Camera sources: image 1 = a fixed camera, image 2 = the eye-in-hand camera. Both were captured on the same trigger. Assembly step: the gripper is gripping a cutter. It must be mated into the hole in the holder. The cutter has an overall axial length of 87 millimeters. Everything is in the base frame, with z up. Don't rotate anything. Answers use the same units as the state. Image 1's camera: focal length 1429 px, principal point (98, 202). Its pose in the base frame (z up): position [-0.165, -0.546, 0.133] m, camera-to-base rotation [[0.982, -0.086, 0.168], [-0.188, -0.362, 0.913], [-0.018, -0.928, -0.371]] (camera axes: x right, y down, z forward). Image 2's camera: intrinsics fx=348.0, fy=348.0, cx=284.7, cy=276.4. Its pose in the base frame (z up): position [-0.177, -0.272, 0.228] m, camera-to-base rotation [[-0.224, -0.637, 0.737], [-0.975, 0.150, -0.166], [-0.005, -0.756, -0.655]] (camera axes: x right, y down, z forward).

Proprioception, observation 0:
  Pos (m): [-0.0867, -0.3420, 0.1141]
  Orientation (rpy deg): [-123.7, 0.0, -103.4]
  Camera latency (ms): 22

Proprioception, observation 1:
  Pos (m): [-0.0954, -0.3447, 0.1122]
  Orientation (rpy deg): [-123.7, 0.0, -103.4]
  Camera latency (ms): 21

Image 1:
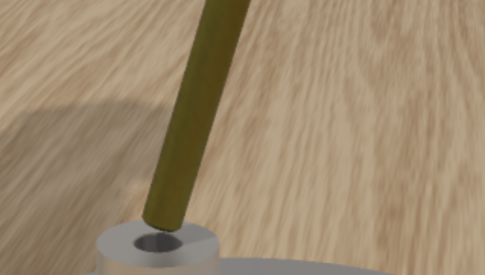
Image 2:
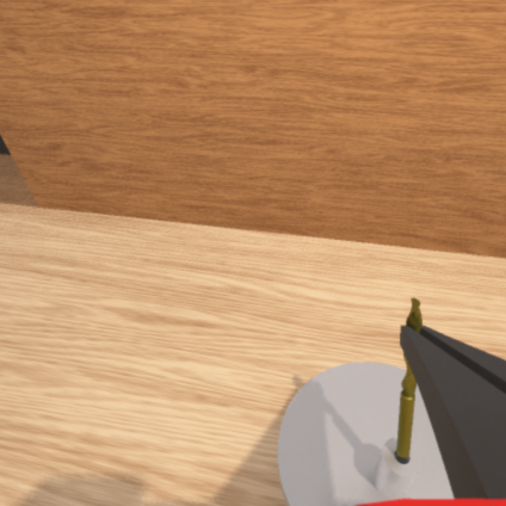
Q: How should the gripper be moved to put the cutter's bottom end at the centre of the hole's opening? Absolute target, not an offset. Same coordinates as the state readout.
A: [-0.0958, -0.3448, 0.1094]
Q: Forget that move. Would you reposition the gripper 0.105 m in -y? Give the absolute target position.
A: [-0.0954, -0.4497, 0.1122]
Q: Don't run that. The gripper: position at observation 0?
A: [-0.0867, -0.3420, 0.1141]
